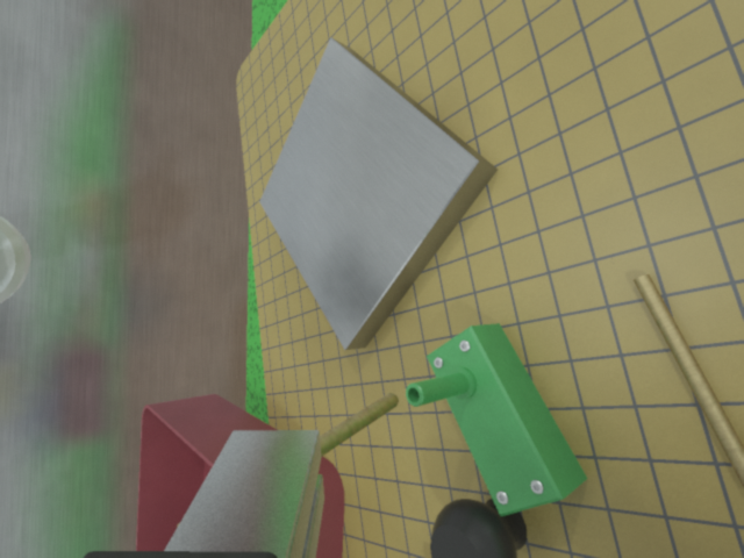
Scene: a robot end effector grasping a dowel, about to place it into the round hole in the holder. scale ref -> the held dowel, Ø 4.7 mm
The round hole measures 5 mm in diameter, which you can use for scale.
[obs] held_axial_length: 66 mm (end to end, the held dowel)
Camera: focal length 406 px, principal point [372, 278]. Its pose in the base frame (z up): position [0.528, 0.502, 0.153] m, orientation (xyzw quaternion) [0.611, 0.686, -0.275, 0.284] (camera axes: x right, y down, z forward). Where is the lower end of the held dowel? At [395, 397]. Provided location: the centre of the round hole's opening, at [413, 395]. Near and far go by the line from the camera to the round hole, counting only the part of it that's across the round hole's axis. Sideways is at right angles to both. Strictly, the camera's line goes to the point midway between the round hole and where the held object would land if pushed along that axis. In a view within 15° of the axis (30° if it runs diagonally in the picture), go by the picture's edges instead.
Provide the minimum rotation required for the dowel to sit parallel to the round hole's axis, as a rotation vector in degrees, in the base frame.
[2, -15, 0]
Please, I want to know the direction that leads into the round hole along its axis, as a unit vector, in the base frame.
[0.00, 0.00, -1.00]
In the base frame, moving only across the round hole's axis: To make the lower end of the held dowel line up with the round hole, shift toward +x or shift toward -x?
+x
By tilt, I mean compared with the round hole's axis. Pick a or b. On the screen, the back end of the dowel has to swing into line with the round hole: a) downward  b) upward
b
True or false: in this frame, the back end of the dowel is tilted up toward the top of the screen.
False
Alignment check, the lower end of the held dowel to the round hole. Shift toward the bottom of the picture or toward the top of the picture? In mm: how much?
down, 0.6 mm
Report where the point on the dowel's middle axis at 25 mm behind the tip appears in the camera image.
[334, 437]
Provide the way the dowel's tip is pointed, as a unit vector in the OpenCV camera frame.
[0.70, -0.23, 0.68]
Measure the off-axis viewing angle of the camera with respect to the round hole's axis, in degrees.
43°
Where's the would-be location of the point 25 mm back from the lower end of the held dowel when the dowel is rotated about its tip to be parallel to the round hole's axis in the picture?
[332, 413]
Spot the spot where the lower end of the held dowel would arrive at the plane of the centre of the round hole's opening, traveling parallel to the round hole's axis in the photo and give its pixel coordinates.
[413, 393]
